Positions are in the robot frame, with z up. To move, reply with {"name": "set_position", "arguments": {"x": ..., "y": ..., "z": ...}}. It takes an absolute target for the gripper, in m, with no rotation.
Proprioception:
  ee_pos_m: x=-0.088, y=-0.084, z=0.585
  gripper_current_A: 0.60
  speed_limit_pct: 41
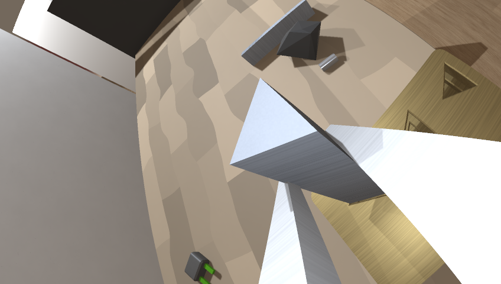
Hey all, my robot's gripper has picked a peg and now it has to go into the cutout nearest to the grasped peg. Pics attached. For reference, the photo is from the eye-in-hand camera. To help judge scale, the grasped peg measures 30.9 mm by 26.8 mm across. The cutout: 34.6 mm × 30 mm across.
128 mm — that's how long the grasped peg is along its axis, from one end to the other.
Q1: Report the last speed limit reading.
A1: 41%

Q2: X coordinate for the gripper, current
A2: -0.088 m
